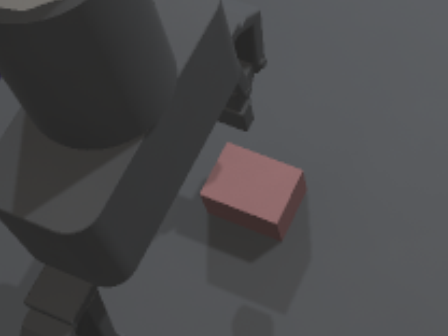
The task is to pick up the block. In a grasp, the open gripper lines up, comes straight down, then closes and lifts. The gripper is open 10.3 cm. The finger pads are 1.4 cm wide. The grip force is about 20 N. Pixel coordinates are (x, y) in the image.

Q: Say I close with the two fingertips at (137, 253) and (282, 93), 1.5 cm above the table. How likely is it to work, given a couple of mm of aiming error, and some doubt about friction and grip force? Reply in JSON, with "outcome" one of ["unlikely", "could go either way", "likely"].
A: {"outcome": "could go either way"}
